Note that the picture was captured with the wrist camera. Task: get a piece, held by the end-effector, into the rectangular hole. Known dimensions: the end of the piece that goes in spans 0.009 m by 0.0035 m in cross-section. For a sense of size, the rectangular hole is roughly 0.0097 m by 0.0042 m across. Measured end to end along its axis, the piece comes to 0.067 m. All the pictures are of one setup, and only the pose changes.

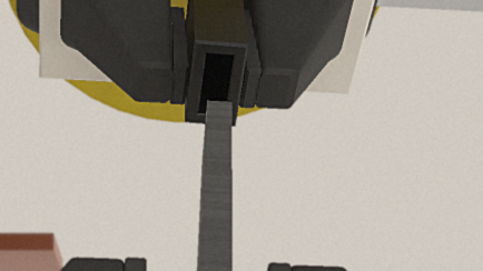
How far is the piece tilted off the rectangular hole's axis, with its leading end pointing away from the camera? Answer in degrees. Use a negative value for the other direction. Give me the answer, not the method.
1
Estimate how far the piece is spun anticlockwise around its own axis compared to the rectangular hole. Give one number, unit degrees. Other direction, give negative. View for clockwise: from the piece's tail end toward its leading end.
2
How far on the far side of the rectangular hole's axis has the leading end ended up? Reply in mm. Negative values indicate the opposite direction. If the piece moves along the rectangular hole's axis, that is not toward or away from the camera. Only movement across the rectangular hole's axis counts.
1.6
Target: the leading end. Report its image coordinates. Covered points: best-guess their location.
[216, 129]
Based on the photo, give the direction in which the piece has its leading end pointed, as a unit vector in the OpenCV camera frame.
[0.11, -0.60, 0.79]

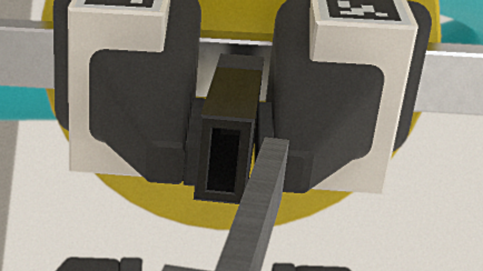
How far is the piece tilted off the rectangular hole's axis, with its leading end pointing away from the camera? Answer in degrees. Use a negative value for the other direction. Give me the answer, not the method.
-1
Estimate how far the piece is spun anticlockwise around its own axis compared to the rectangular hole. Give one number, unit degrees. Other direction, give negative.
0
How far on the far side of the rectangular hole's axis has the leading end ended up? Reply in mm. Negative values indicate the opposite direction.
-1.3
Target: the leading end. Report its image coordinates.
[273, 167]
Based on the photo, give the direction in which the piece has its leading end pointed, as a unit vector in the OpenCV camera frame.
[0.27, -0.47, 0.84]

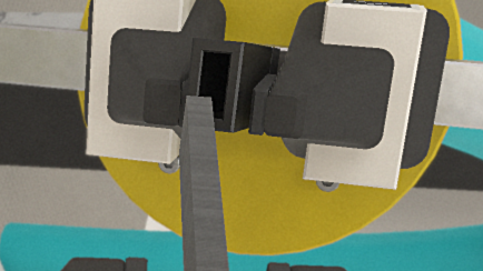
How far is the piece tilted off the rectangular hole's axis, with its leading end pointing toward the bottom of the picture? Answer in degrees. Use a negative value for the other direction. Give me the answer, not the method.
-25
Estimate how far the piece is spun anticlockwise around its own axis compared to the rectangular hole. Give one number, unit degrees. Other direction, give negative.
-3
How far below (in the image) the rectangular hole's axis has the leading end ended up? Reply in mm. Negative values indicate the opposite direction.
5.2
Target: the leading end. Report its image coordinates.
[194, 124]
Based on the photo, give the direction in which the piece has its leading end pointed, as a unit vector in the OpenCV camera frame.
[0.05, -0.62, 0.78]
